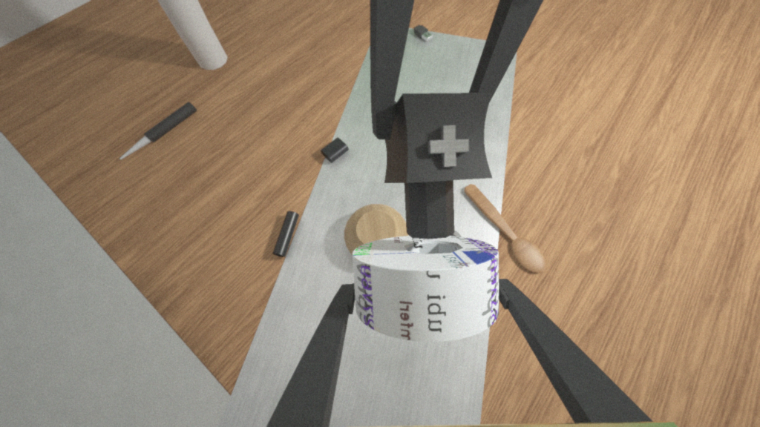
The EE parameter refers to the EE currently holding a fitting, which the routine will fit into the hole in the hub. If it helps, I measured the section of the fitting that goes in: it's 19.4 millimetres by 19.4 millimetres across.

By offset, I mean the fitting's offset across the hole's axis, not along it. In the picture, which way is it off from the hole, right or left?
left
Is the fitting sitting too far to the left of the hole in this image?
Yes
